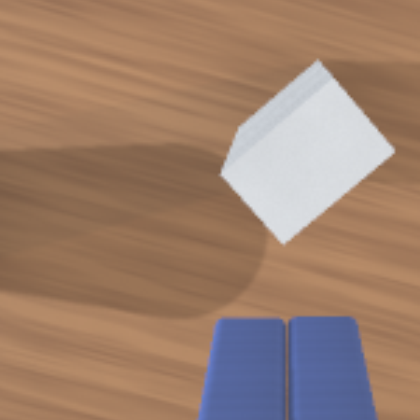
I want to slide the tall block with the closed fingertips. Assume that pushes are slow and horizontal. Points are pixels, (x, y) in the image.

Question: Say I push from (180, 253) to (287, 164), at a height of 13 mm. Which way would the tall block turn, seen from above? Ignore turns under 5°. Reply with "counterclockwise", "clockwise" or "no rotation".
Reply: counterclockwise
